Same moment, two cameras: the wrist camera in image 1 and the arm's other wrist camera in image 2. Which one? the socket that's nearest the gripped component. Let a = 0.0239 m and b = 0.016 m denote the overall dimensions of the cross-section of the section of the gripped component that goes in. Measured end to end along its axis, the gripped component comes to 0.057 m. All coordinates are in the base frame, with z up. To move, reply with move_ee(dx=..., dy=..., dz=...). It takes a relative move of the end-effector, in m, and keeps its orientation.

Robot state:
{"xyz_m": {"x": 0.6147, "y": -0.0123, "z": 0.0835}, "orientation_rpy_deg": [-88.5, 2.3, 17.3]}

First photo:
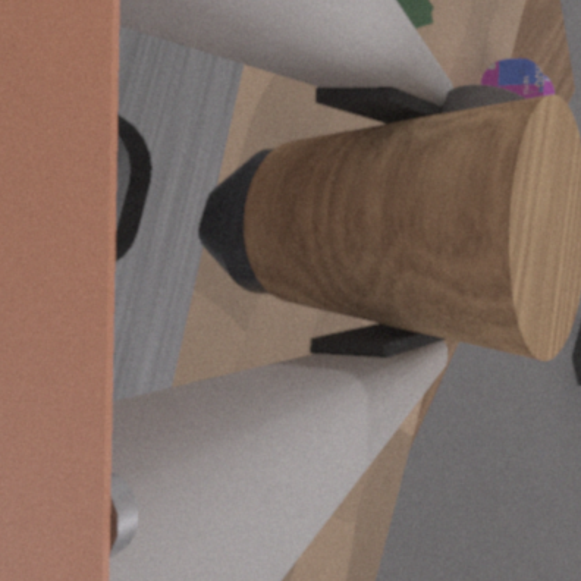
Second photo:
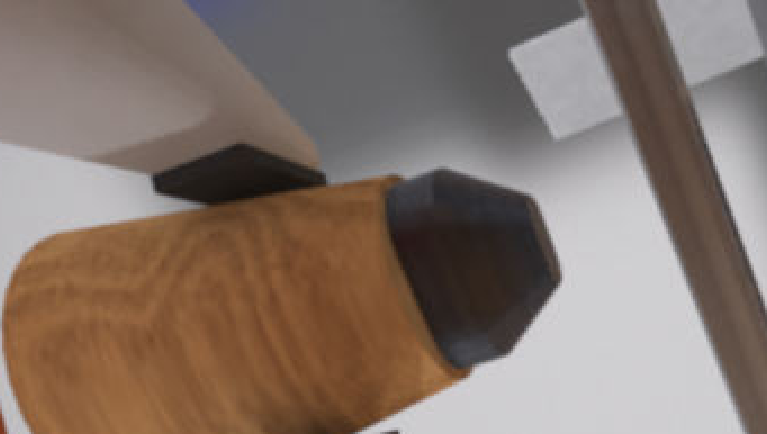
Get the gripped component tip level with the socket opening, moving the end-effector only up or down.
move_ee(dx=0.0000, dy=0.0000, dz=-0.0171)
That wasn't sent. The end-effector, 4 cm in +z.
move_ee(dx=0.0000, dy=0.0000, dz=0.0400)
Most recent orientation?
[-88.5, 2.3, 17.3]
